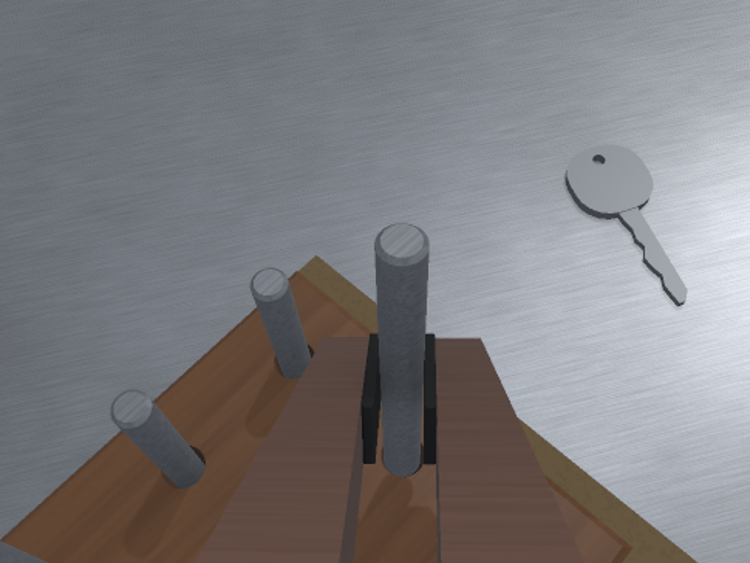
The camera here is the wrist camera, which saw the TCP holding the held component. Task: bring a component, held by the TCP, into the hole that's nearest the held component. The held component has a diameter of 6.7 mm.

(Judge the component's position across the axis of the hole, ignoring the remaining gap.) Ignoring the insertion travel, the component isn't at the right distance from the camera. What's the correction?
Move it farther from the camera.

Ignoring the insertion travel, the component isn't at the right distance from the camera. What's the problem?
It's too close to the camera.

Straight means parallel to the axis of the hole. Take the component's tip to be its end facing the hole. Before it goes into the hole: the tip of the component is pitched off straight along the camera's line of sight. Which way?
Toward the lens

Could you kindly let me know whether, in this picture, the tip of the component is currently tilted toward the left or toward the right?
The tip is tilted toward the left.

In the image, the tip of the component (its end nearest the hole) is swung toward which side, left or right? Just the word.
left
